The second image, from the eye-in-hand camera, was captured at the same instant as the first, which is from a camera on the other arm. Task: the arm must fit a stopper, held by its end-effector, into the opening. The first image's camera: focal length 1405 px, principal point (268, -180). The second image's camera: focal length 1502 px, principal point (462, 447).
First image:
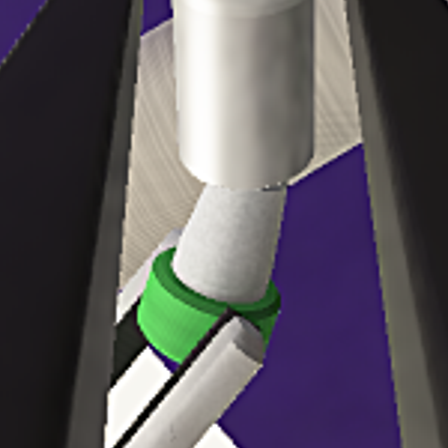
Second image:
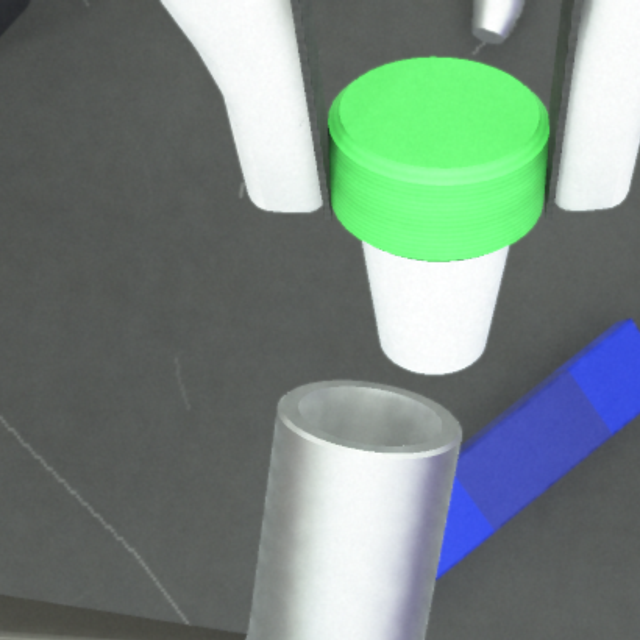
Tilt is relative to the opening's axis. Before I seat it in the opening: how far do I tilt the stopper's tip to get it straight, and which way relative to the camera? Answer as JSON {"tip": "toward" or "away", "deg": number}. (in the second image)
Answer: {"tip": "toward", "deg": 22}

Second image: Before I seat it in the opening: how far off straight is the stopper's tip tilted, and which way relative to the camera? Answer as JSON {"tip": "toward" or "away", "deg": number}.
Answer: {"tip": "away", "deg": 22}

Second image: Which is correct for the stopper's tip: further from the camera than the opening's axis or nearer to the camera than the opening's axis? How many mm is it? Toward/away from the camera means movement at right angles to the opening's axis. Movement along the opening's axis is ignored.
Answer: further, 2 mm

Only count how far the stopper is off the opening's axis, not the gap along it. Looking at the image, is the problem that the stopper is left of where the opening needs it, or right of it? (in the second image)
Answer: It's right of it.

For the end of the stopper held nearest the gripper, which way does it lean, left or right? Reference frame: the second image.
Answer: left

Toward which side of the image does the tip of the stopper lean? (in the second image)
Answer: Right

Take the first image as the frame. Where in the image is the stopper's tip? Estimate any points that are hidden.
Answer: (252, 172)

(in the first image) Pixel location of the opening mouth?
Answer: (247, 148)

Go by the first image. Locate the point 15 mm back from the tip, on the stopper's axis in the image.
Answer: (221, 268)

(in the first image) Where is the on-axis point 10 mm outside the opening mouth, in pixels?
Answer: (248, 208)

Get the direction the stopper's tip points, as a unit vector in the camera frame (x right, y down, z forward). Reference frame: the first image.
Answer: [0.30, -0.94, -0.15]

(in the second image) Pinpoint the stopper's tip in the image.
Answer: (433, 338)

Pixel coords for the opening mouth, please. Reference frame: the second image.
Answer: (370, 415)

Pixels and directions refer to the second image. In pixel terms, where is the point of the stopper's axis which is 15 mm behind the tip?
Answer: (436, 214)

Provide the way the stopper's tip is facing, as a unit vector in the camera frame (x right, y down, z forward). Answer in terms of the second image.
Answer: [-0.04, 0.70, 0.71]

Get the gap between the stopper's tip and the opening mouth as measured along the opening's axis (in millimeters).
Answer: 8 mm

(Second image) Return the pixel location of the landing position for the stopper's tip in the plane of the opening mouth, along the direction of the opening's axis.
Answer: (420, 413)

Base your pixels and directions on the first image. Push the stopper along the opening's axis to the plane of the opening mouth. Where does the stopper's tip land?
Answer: (251, 124)

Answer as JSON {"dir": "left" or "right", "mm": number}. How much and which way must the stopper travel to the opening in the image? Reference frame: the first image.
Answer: {"dir": "left", "mm": 1}

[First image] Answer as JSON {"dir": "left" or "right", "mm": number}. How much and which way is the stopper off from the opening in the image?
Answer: {"dir": "right", "mm": 1}

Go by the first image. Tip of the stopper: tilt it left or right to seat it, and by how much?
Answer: Left by 18°
